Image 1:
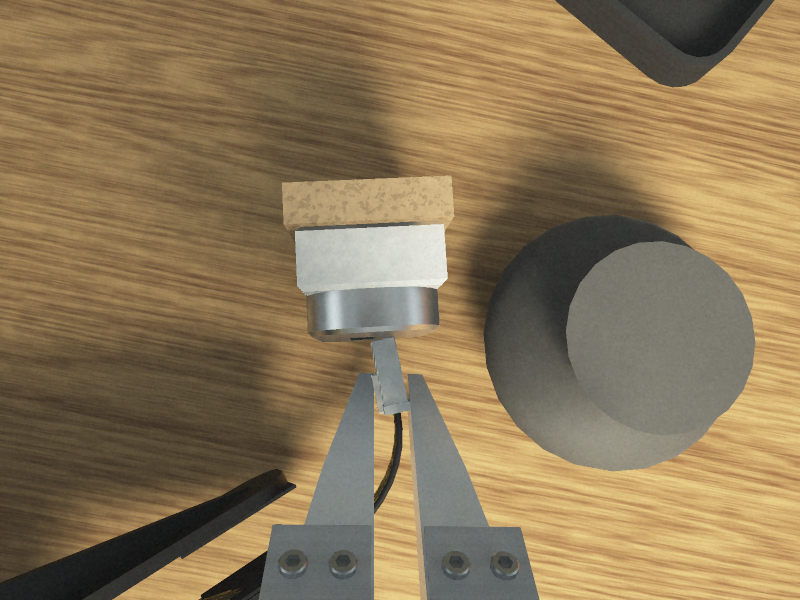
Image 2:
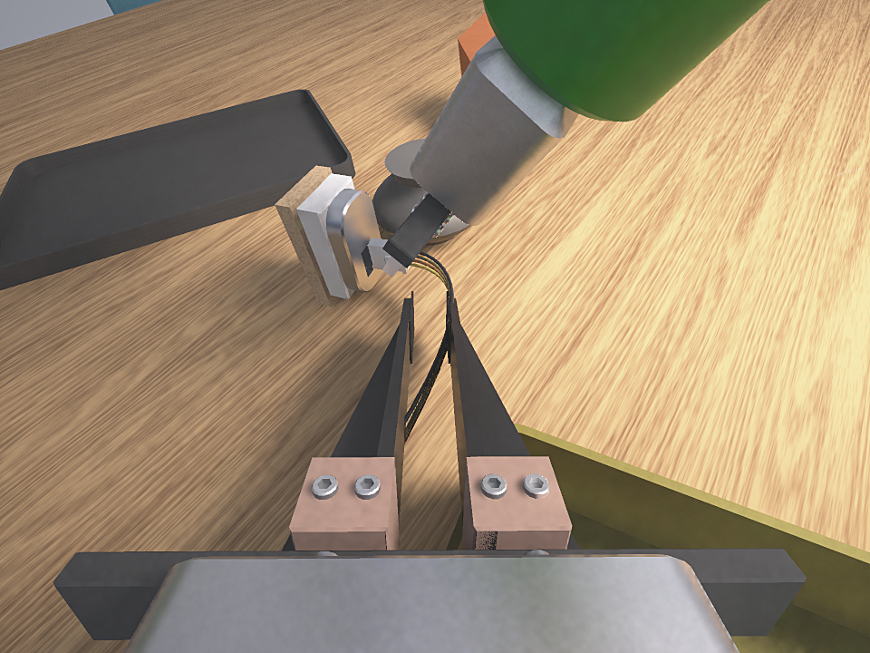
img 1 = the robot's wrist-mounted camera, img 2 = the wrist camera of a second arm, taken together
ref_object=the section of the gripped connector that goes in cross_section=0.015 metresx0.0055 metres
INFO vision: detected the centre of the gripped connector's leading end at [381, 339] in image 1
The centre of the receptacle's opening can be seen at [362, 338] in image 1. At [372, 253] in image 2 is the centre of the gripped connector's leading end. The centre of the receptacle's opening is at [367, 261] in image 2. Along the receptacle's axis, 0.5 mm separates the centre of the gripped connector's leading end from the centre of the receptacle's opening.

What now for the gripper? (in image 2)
Swing the gripped connector's rear end 6° toward the bottom of the picture and 6° nearer to the camera, pivoting on its leading end. Shift the gripped connector 4 mm toward the bottom of the picture and 2 mm nearer to the camera. Then guide it straight in.

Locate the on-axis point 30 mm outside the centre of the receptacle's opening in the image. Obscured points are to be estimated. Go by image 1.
[369, 464]

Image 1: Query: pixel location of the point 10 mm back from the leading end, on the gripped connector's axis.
[390, 380]

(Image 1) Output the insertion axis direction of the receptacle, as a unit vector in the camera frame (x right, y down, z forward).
[-0.06, -0.99, 0.10]

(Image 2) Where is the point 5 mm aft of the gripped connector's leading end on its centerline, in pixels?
[382, 254]

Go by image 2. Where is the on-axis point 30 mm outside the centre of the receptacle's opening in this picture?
[424, 274]

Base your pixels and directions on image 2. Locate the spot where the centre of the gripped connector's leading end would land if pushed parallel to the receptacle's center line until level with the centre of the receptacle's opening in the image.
[371, 253]

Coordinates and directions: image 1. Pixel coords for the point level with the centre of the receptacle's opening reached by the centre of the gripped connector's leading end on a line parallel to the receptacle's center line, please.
[381, 337]
